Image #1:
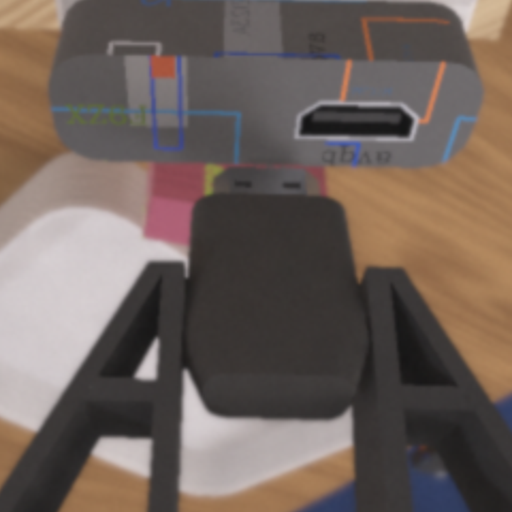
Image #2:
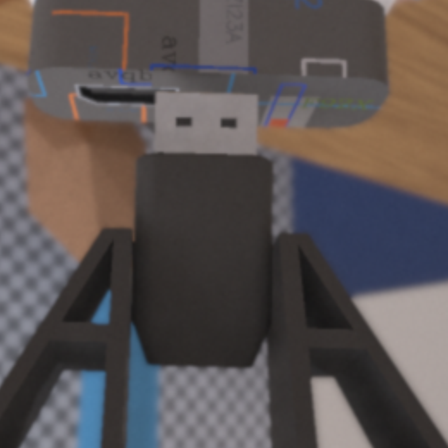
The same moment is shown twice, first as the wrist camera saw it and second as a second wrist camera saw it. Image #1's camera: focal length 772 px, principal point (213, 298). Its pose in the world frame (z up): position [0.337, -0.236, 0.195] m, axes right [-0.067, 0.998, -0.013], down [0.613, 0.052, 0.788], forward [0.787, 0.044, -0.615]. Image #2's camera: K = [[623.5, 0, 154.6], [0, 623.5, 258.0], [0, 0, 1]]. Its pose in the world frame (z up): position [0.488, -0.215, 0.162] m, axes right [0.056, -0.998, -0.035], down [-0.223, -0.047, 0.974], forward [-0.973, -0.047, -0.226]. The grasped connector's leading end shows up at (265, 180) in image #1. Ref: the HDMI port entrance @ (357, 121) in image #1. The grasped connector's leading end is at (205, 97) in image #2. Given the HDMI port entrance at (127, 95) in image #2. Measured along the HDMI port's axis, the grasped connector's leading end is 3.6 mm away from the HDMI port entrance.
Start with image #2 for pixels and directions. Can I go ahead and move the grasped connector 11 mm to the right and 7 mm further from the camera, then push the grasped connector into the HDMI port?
No. That move goes the wrong way. Swing the grasped connector's back end 9° nearer to the camera, pivoting on its tip. Move the grasped connector 11 mm to the left and 7 mm further from the camera. Then slide it straight in.
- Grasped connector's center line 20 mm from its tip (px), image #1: (270, 279)
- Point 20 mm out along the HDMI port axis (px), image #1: (375, 236)
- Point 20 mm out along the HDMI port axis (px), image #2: (121, 220)
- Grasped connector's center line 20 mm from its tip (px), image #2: (202, 238)
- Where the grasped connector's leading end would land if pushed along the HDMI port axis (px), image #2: (205, 74)
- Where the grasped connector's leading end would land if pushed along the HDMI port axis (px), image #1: (264, 162)
